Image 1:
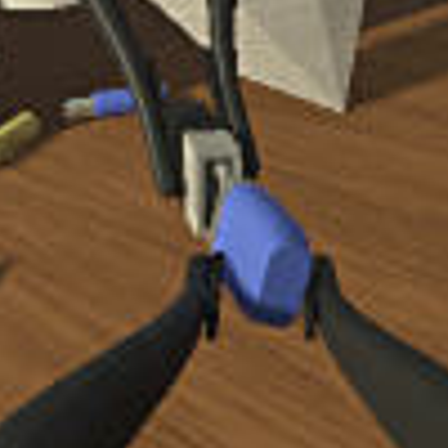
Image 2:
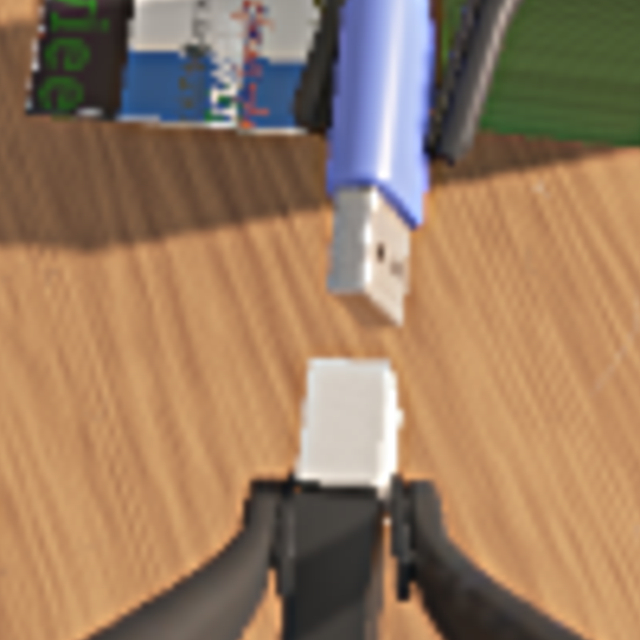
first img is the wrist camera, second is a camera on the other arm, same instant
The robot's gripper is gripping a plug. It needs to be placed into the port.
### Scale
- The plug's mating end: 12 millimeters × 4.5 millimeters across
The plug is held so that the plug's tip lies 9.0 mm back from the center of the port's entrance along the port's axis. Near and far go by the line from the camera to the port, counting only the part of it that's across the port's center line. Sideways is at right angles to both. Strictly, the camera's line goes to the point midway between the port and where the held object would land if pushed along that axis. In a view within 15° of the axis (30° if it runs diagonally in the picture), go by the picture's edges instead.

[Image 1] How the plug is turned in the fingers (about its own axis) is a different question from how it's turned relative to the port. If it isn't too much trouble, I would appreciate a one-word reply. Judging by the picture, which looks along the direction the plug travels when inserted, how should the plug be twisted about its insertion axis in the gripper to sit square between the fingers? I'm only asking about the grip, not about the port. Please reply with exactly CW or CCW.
CCW

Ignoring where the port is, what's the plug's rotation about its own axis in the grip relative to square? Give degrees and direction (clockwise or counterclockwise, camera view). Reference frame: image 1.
14° clockwise

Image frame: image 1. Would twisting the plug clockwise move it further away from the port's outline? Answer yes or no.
Yes

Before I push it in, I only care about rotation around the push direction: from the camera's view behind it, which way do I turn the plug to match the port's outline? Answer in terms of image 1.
Counterclockwise

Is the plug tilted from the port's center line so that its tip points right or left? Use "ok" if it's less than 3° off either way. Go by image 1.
ok

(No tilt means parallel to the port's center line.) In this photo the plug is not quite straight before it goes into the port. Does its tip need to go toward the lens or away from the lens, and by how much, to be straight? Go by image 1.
Toward the lens, 3°

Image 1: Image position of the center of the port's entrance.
(218, 193)

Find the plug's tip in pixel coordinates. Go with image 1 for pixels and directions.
(227, 210)

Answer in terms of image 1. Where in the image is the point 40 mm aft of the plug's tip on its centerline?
(283, 286)

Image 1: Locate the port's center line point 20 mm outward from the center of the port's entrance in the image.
(240, 230)

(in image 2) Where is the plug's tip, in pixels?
(365, 310)

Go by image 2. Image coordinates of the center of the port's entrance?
(356, 387)

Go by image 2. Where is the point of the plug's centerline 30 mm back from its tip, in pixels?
(386, 64)

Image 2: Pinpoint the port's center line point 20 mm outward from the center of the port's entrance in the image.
(373, 218)

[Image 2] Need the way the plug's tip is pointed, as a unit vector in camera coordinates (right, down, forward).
[-0.08, 0.94, -0.33]

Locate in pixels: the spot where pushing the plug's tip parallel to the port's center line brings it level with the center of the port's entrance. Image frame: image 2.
(357, 388)

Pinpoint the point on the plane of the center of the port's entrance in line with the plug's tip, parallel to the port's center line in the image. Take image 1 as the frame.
(218, 194)
